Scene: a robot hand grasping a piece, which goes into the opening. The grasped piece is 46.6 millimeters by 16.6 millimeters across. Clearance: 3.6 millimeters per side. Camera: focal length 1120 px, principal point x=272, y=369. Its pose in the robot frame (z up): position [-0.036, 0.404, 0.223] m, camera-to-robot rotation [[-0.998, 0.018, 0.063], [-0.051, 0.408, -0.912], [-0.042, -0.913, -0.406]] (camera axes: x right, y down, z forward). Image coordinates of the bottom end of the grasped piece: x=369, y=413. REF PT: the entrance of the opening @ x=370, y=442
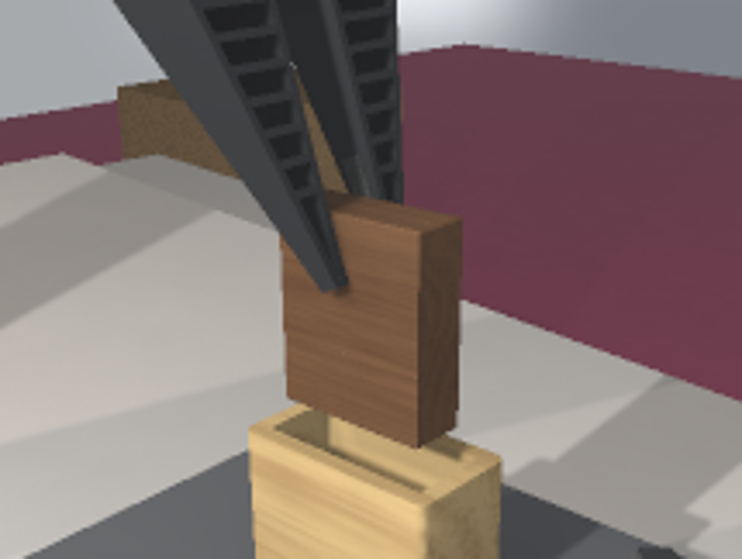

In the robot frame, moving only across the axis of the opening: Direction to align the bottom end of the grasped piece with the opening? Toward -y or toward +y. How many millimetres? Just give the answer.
2 mm +y

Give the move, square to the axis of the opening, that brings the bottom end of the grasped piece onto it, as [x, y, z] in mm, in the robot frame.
[-0.3, 2.1, 0.0]

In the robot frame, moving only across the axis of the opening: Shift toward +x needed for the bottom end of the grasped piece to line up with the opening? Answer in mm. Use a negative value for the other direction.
0

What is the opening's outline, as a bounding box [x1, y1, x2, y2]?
[270, 400, 478, 492]

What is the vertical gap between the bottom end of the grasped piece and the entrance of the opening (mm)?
8

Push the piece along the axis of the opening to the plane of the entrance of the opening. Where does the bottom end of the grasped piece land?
x=369, y=438

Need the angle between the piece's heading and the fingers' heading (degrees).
24.4

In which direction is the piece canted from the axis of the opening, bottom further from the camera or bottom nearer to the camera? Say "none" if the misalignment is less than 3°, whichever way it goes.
none

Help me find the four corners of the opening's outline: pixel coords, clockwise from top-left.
x=270, y=427, x=328, y=400, x=478, y=458, x=420, y=492

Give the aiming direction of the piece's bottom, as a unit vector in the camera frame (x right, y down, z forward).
[0.04, 0.92, 0.40]

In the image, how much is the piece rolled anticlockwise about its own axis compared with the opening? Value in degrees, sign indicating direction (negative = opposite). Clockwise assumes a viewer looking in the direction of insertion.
0.0

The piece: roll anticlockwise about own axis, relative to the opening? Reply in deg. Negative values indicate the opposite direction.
0.0
